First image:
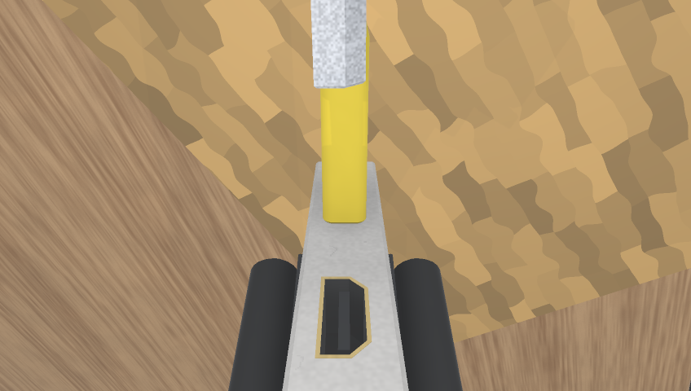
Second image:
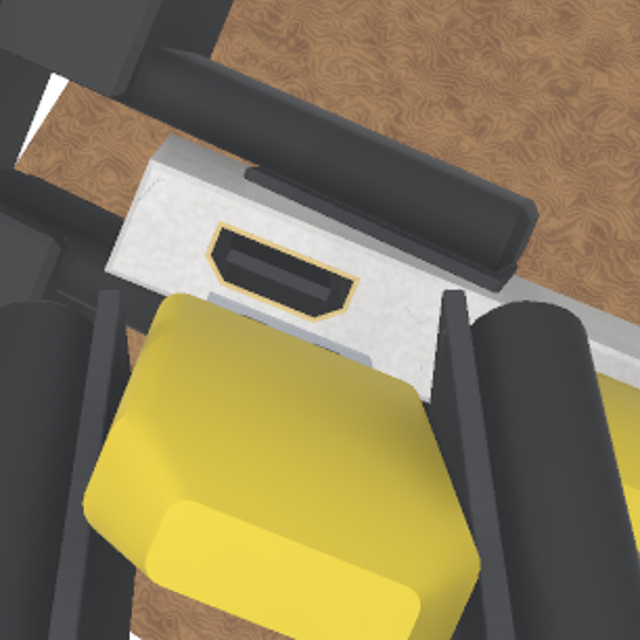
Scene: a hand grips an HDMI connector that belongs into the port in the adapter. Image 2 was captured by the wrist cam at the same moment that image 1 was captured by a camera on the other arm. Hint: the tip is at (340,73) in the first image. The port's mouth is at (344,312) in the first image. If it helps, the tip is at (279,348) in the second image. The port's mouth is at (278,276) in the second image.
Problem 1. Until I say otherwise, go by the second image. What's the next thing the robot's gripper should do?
It's lined up and straight, so slide it straight in.
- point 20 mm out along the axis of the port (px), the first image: (343,156)
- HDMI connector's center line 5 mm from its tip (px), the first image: (340,19)
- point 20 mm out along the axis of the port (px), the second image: (278,324)
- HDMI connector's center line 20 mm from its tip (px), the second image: (280,426)
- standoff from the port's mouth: 28.5 mm
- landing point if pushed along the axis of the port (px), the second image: (280,274)
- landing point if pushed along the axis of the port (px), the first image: (341,312)
